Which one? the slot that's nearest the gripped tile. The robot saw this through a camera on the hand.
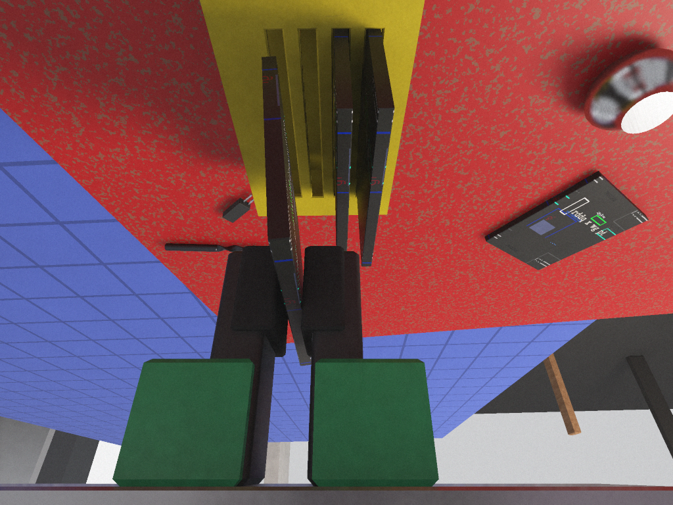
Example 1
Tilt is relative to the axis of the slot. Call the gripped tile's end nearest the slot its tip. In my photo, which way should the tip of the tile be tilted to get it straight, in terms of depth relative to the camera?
Toward the camera
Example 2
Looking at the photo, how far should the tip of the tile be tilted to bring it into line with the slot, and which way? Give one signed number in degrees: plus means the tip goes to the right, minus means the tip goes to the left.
7°
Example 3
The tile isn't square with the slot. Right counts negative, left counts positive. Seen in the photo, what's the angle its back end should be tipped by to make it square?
7°
